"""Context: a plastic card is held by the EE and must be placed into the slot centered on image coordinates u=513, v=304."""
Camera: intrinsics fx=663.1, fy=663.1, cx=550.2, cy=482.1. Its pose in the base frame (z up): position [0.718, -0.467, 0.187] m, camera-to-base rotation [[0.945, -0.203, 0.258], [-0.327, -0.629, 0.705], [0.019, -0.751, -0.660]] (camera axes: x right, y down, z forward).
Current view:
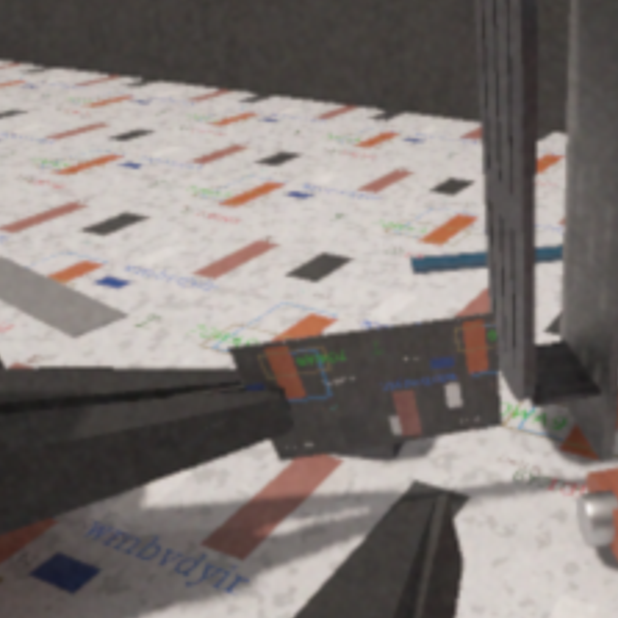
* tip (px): (499, 373)
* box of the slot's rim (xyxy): [511, 230, 515, 368]
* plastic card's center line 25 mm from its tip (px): (431, 383)
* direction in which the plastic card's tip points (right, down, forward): [0.97, -0.17, 0.15]
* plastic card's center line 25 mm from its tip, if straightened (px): (431, 384)
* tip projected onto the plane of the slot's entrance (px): (528, 368)
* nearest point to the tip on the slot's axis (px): (484, 308)
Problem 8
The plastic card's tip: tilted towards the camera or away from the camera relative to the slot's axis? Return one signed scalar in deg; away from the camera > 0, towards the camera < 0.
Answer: -6.8
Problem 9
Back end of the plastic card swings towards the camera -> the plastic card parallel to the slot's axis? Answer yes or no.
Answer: yes
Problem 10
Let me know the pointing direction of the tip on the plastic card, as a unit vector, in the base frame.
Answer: [0.99, -0.11, 0.05]
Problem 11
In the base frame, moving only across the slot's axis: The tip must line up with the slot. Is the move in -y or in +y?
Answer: +y
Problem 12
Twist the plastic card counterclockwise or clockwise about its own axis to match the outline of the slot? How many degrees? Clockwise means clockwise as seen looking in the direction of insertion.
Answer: counterclockwise, 8.3°
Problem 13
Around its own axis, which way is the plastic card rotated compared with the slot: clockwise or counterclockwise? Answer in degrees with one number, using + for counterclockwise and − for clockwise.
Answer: -8.3
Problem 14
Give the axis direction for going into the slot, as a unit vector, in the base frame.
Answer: [1.00, 0.00, 0.00]
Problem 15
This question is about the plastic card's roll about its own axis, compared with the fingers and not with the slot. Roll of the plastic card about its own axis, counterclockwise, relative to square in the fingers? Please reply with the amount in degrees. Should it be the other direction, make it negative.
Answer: -8.1
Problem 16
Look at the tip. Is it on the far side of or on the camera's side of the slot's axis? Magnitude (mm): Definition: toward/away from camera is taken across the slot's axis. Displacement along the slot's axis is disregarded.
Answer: Hard to tell from this view: probably between 14.0 mm to the camera's side and 3.0 mm to the far side. A closer look or another angle would help.
